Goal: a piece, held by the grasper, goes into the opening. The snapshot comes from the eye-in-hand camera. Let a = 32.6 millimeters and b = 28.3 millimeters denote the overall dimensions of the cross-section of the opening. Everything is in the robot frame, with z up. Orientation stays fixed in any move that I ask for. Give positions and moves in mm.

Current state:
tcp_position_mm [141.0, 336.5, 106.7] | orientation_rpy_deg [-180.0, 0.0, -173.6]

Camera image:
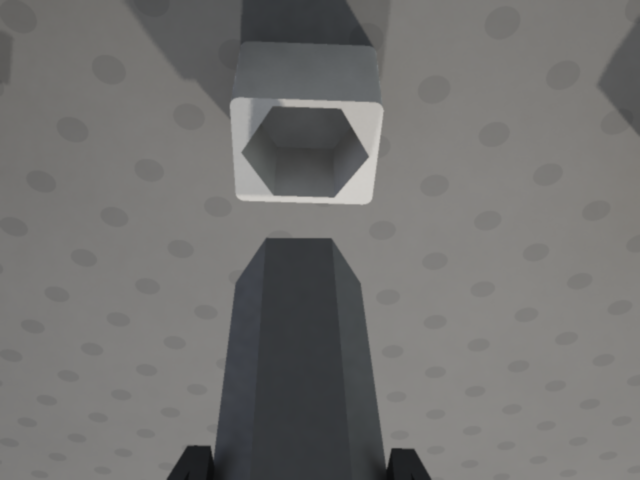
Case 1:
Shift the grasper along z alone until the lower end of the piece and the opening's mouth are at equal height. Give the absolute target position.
[141.0, 336.5, 80.7]
